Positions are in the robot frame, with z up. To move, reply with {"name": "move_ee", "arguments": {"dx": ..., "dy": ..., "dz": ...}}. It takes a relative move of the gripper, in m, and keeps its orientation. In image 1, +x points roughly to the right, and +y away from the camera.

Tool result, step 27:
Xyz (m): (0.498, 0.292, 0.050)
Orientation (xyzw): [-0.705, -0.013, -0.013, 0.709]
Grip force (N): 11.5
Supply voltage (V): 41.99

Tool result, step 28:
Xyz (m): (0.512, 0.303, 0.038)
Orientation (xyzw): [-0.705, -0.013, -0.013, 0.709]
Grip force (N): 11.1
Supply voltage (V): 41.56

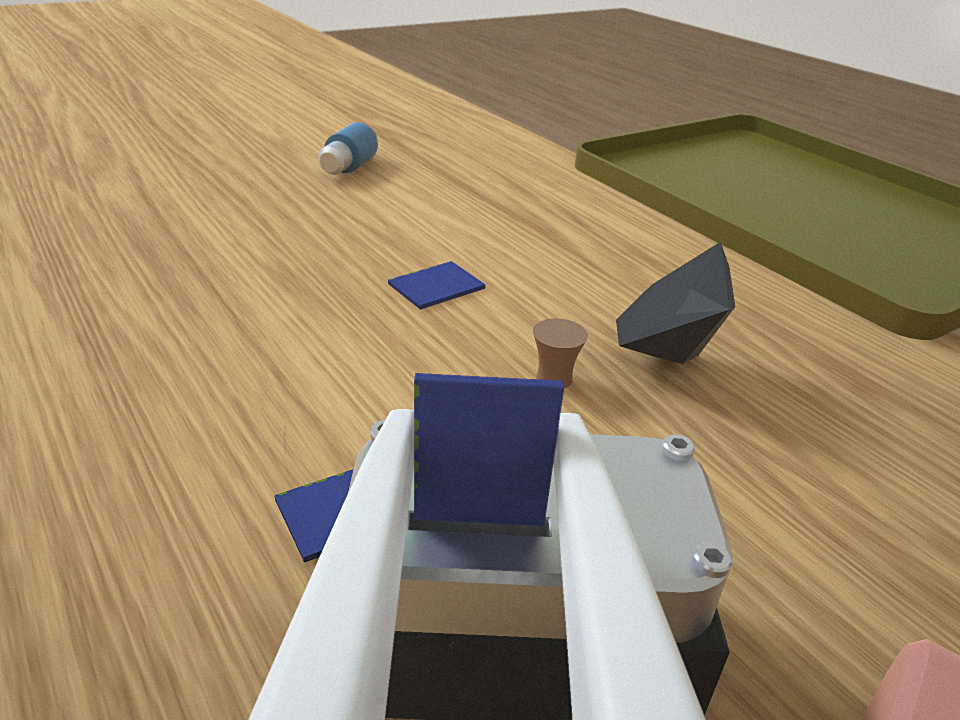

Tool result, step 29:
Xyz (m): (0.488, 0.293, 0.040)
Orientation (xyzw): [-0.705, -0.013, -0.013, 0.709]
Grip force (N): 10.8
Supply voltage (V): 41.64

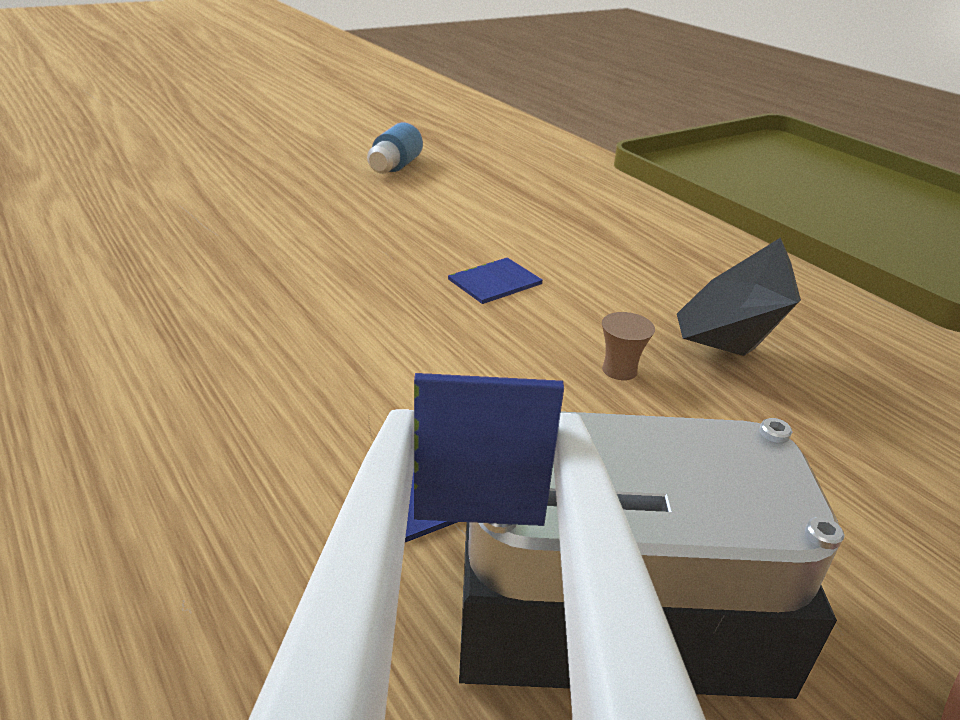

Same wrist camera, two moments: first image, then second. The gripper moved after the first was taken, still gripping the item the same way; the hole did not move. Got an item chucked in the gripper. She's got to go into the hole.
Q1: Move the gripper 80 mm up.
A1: {"name": "move_ee", "arguments": {"dx": 0.000, "dy": 0.000, "dz": 0.080}}
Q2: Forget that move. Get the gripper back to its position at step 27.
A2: {"name": "move_ee", "arguments": {"dx": 0.010, "dy": -0.001, "dz": 0.010}}
